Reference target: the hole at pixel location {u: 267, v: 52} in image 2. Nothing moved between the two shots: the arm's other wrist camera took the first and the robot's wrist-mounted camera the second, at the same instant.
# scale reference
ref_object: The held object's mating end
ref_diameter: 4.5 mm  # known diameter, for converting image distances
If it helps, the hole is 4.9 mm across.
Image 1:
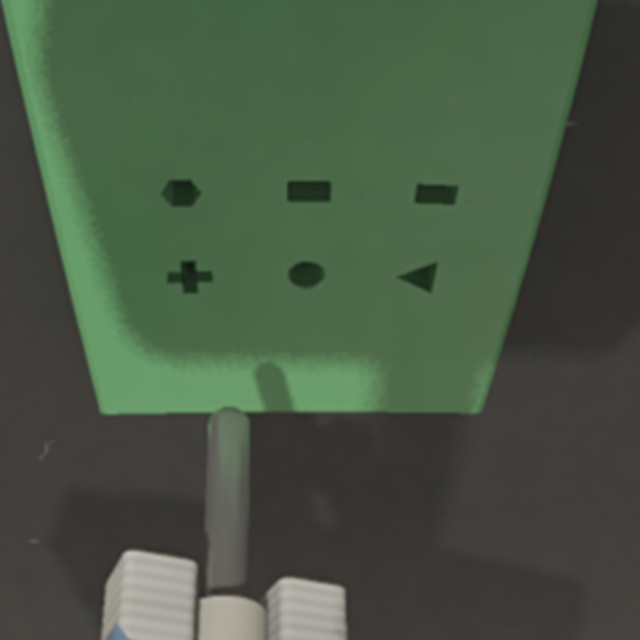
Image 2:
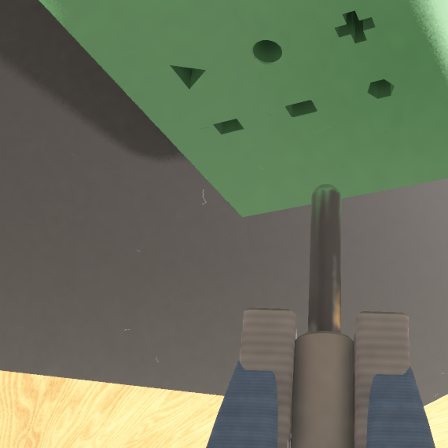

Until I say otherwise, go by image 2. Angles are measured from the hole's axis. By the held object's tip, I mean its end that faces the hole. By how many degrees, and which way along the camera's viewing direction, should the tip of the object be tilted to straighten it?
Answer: 2° away from the camera
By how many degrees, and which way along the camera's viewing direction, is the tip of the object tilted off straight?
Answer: 2° toward the camera
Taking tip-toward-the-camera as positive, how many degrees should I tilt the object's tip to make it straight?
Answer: -2 degrees
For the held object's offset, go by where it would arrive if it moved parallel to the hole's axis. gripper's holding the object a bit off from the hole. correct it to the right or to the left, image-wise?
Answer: to the left
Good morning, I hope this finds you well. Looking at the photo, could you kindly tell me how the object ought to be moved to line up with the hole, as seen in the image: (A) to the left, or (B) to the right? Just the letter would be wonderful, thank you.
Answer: A
